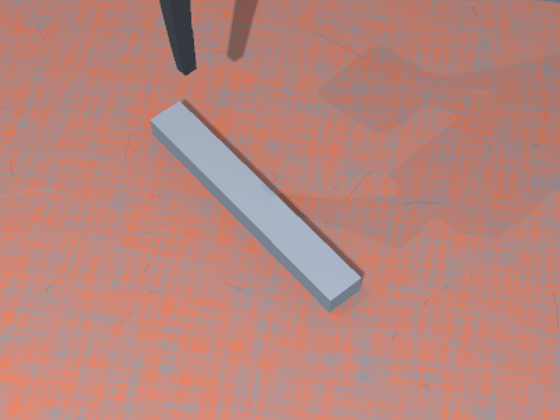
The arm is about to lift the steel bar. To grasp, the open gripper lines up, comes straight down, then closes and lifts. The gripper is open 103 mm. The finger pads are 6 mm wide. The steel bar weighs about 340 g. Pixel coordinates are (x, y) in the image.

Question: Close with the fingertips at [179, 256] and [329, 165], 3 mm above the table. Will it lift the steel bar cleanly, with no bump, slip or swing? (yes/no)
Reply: yes
